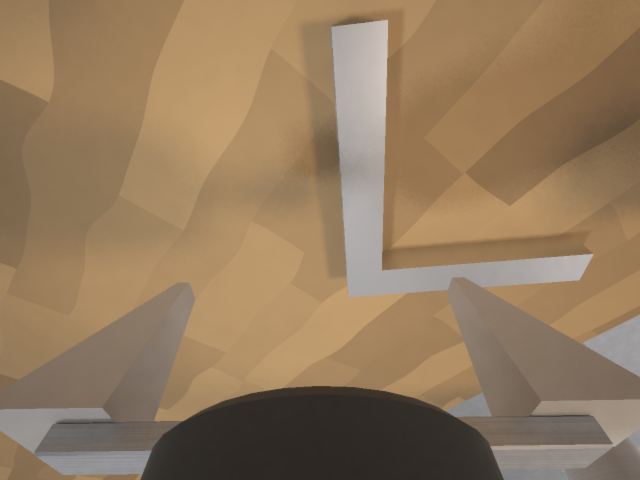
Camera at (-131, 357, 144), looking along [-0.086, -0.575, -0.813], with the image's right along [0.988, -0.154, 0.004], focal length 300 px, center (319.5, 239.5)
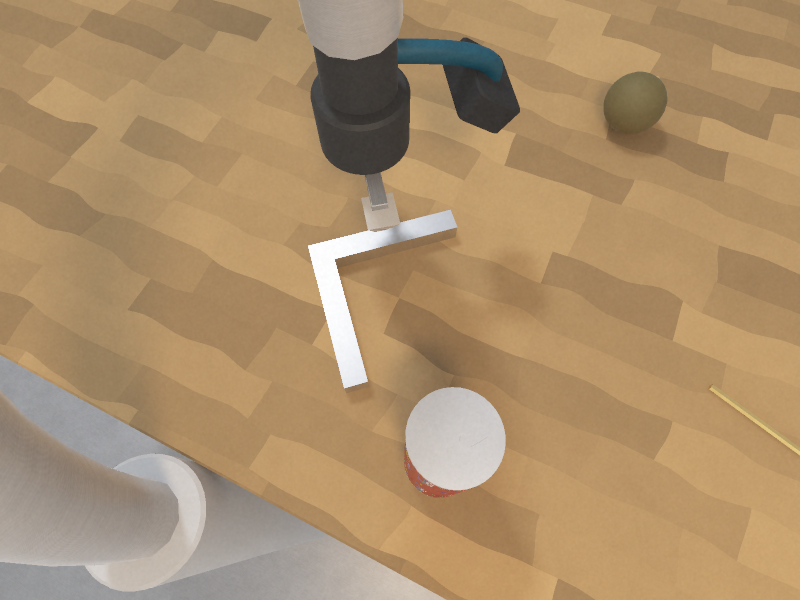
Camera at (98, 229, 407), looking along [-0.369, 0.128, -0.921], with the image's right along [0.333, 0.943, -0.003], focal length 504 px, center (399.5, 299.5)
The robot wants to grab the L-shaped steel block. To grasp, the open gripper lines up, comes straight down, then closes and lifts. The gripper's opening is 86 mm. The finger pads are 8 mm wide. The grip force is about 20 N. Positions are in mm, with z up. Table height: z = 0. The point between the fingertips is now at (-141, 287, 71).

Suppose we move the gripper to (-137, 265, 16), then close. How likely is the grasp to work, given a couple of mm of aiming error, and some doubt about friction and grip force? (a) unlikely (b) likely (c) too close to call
c
